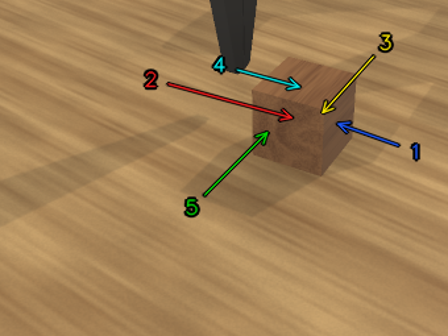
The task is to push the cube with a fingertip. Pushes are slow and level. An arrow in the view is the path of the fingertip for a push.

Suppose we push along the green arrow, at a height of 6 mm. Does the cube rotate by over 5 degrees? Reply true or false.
true
